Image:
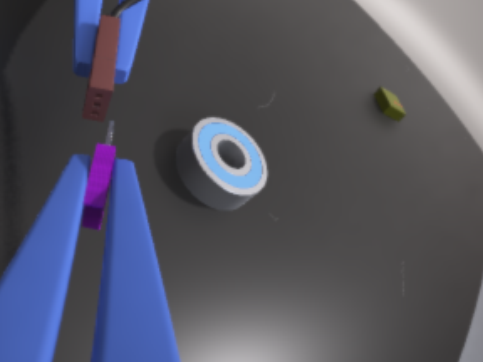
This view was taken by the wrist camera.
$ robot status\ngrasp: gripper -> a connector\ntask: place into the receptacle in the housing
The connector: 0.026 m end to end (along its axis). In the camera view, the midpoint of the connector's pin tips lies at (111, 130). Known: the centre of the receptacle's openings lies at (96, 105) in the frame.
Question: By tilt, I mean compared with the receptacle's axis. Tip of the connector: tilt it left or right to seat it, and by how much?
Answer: Left by 4°
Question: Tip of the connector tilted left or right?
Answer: Right
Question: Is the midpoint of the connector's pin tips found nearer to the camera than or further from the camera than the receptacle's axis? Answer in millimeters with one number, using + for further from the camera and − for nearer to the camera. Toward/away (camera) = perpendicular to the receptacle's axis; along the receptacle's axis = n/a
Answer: +8.7
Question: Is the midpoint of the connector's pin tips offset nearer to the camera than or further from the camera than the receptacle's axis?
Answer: Further
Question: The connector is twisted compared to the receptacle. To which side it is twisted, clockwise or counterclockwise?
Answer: Counterclockwise
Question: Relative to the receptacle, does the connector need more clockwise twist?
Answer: Yes.
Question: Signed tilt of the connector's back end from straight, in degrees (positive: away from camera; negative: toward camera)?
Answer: -4°
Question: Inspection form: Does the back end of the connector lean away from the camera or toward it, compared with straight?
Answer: The back end leans 4° toward the camera.
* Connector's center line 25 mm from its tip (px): (92, 213)
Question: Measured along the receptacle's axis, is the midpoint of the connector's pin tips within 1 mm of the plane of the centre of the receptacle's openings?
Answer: Yes
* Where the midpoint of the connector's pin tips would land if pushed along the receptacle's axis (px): (111, 127)
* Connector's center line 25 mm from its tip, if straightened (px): (100, 217)
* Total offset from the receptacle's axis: 9.8 mm
